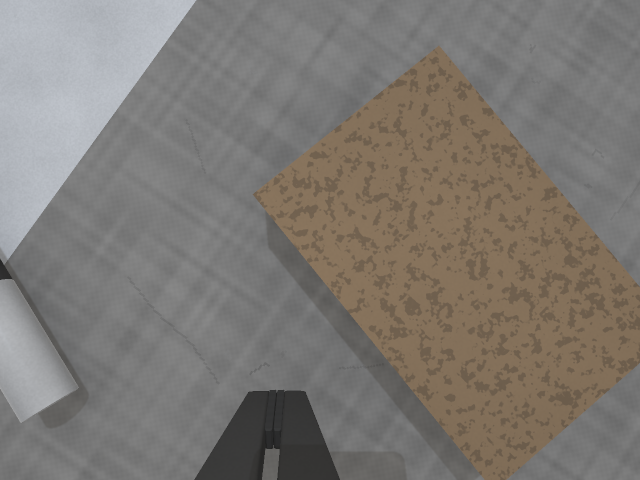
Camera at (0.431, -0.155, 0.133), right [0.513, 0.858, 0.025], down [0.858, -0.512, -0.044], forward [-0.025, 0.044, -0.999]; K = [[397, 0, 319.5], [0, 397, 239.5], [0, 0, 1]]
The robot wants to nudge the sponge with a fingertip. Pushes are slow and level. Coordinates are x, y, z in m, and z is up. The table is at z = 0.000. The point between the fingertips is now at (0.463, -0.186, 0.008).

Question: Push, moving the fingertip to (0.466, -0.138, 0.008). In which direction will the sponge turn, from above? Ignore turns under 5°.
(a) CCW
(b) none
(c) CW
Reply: a

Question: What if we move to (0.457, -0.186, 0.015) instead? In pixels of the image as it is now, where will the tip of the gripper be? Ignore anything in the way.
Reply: (265, 390)

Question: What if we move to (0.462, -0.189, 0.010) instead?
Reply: (266, 401)

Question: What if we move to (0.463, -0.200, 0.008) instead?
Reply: (238, 423)
